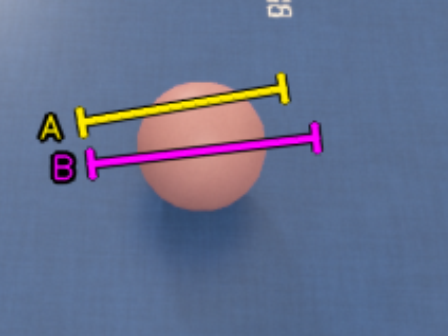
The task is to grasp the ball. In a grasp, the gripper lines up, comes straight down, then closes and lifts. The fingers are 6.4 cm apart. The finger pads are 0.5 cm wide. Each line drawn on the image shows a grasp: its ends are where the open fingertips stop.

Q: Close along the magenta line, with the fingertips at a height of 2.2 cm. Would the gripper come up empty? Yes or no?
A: No
